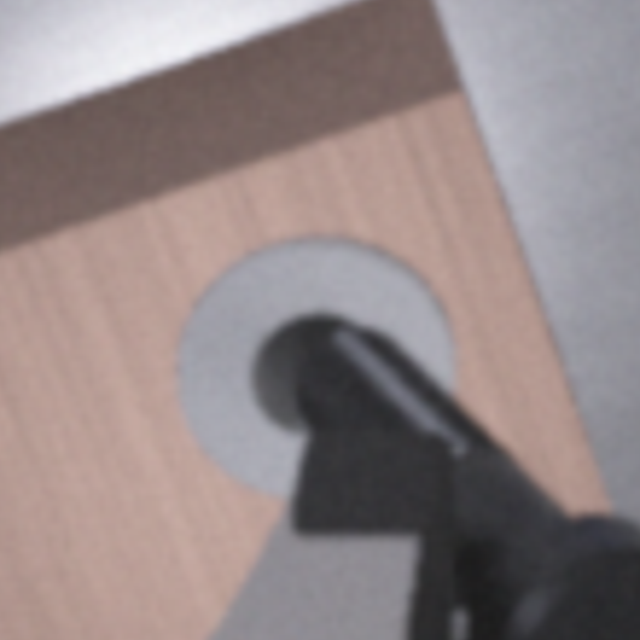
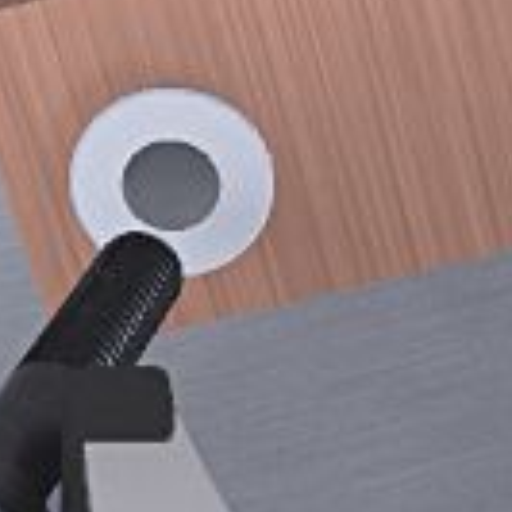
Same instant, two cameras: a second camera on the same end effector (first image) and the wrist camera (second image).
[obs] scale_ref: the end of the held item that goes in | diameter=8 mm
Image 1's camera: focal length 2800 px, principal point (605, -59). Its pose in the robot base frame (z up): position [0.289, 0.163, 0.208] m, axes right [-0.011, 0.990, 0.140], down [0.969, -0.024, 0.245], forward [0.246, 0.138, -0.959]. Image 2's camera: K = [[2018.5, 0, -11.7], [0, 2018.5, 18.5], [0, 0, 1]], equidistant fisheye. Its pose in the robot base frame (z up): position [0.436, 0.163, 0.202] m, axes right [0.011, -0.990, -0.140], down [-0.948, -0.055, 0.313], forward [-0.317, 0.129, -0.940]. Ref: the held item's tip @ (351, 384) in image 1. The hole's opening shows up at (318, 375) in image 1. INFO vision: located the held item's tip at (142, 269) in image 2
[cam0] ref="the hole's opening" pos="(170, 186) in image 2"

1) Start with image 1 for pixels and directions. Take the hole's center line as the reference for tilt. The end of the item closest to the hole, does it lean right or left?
It leans left.
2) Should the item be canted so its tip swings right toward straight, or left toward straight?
Right
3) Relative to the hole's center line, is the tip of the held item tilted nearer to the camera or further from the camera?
further
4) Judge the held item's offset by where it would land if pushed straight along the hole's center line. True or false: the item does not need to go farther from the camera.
False
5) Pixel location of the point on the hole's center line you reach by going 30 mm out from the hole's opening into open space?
(340, 584)
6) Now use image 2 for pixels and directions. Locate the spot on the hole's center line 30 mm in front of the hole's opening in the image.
(148, 336)
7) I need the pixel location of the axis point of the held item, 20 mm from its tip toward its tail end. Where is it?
(64, 383)
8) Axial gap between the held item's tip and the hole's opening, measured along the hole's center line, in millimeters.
10.3 mm
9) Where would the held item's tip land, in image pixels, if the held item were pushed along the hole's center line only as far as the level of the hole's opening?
(150, 221)
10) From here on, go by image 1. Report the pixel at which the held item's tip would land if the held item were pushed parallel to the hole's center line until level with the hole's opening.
(343, 323)
